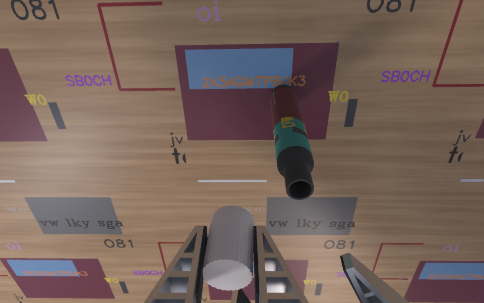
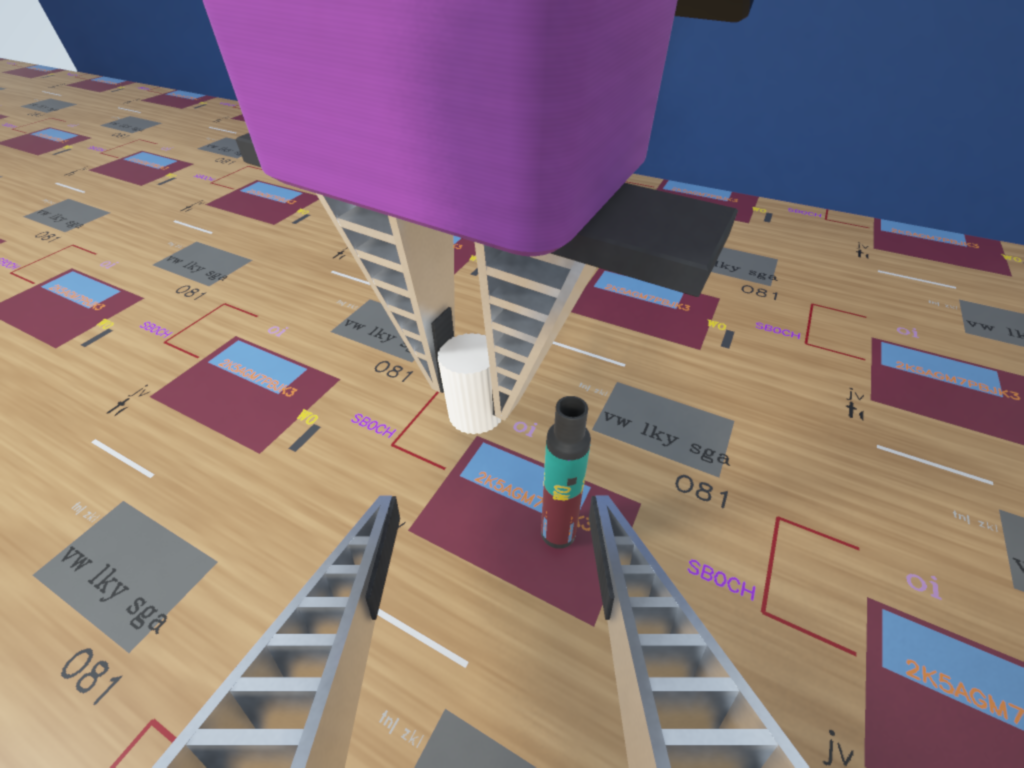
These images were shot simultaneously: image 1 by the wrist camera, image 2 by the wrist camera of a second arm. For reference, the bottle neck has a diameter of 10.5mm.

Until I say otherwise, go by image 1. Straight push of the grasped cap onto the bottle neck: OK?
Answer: No. Move the grasped cap 27 mm right and 15 mm toward the camera. Then push it straight on.
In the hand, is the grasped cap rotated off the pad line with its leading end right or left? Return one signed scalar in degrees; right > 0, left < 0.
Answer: 3.1
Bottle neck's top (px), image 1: (300, 189)
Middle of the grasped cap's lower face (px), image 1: (232, 221)
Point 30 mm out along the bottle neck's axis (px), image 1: (312, 256)
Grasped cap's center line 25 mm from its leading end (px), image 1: (227, 275)
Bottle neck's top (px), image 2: (572, 407)
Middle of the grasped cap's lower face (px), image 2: (476, 412)
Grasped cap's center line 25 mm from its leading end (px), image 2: (468, 353)
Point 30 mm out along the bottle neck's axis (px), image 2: (580, 334)
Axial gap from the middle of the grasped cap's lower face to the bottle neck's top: 0 mm
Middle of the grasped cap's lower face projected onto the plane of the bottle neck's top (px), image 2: (476, 413)
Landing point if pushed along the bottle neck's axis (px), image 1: (232, 220)
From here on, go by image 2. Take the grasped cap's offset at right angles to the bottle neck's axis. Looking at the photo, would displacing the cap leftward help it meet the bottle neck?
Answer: No
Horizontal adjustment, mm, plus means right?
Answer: 30 mm
